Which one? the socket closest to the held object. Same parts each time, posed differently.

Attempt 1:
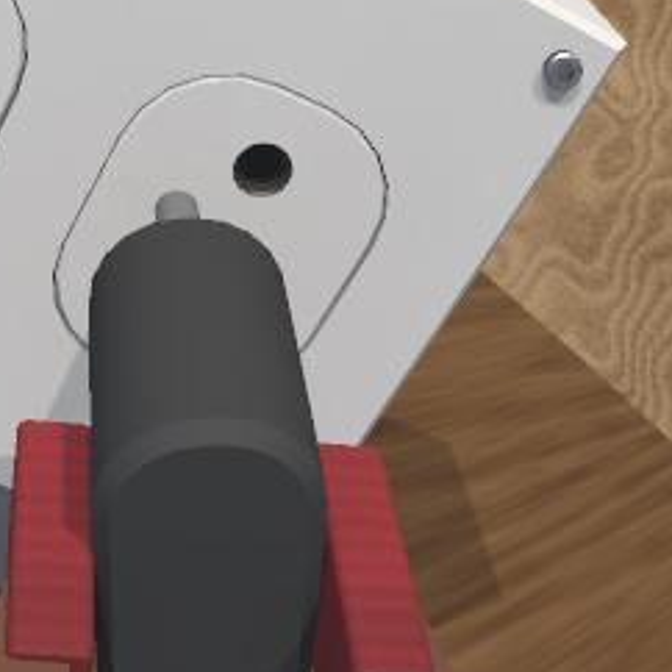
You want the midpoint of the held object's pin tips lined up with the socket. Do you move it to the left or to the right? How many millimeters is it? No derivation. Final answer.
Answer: Right, 5.2 mm
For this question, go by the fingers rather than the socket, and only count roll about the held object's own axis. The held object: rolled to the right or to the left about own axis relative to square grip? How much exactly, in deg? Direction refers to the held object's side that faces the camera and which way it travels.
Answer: Left, 8°
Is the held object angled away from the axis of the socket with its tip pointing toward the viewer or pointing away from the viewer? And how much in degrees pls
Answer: Toward, 2°
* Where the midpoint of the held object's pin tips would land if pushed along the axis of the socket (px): (174, 275)
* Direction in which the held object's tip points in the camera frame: [0.02, -0.61, 0.79]

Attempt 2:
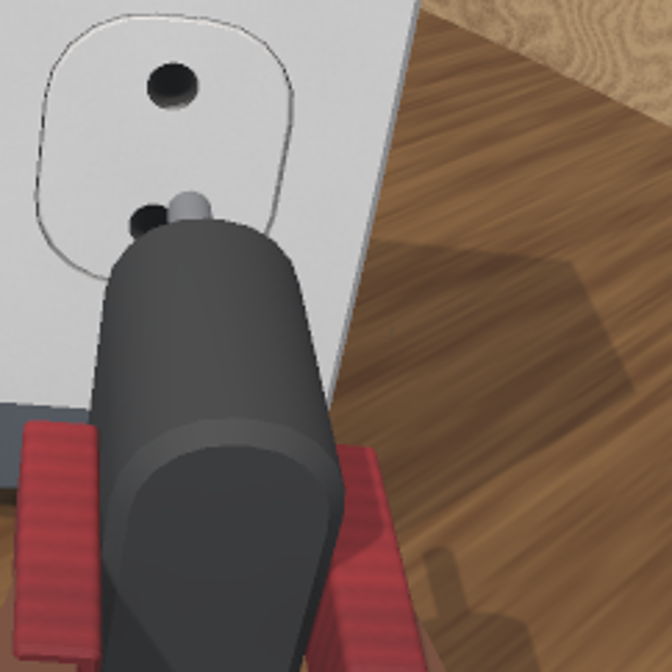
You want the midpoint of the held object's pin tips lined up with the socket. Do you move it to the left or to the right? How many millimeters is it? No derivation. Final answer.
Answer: 0.0 mm
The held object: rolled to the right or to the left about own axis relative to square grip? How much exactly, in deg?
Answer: 0°
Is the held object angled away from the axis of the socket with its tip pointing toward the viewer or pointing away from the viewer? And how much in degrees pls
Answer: 0°
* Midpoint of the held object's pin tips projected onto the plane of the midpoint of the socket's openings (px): (162, 157)
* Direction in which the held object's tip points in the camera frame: [0.02, -0.61, 0.79]

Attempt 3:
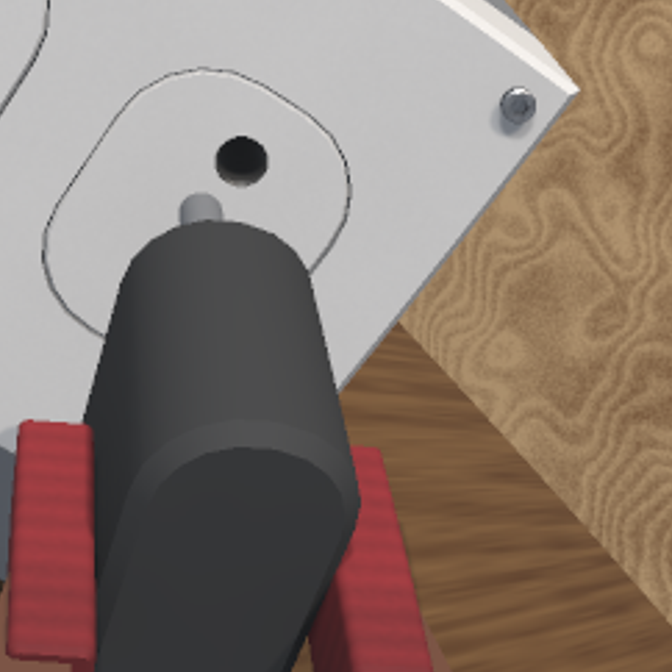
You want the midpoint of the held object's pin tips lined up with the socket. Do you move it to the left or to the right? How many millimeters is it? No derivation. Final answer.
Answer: Right, 2.2 mm
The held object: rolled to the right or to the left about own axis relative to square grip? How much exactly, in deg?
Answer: Right, 7°
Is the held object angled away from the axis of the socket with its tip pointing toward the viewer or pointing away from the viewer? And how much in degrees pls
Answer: Toward, 7°
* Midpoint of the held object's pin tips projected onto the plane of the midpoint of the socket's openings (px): (175, 214)
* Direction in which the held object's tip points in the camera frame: [0.02, -0.61, 0.79]

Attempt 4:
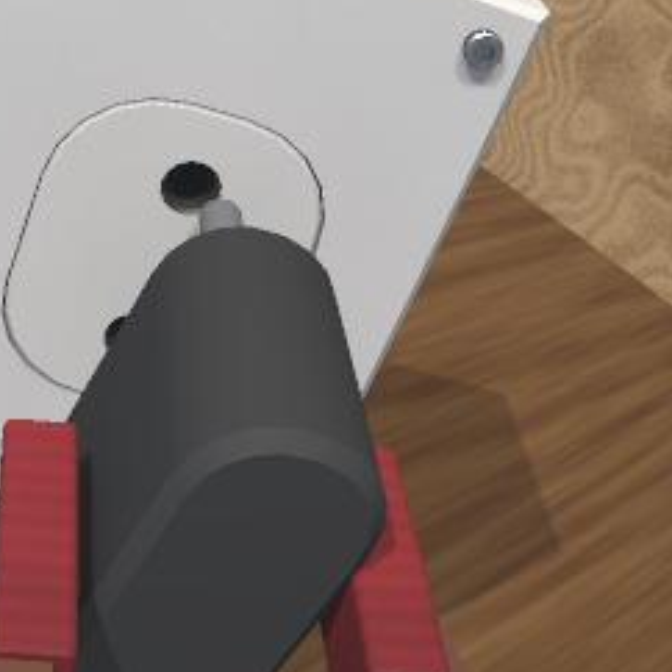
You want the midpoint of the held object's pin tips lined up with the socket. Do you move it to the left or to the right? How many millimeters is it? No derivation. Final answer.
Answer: Left, 1.4 mm
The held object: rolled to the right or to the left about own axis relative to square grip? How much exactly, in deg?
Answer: Right, 20°
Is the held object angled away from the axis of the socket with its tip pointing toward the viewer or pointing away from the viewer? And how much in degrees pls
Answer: 0°
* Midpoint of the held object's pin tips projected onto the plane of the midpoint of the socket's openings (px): (176, 280)
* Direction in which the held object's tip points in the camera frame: [0.02, -0.61, 0.79]

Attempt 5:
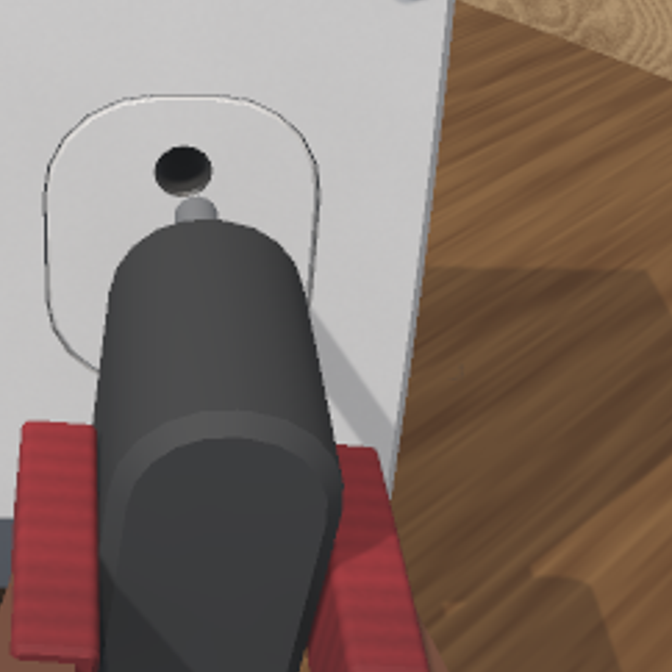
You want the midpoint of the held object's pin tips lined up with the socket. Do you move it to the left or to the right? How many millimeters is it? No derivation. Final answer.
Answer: Right, 0.3 mm
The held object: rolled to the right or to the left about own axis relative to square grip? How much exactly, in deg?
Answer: 0°
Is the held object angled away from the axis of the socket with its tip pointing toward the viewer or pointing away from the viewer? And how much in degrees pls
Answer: Away, 1°
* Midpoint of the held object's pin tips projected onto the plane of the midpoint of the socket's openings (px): (178, 248)
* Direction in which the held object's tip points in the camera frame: [0.04, -0.59, 0.81]

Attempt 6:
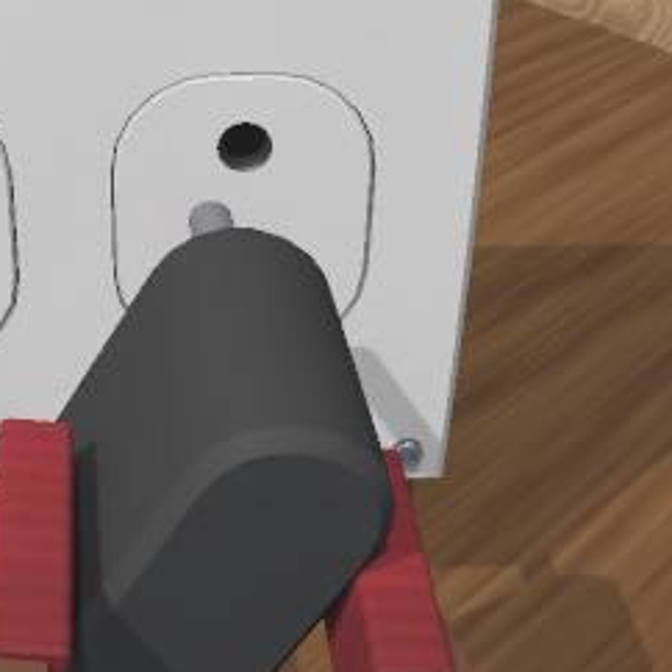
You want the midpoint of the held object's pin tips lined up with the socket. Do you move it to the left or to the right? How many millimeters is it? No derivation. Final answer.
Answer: Right, 9.6 mm
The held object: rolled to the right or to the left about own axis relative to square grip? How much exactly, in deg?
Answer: Right, 22°
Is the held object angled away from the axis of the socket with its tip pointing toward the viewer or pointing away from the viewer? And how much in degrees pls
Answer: 0°
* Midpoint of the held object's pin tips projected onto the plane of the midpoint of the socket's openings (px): (156, 211)
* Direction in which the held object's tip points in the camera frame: [-0.02, -0.61, 0.79]
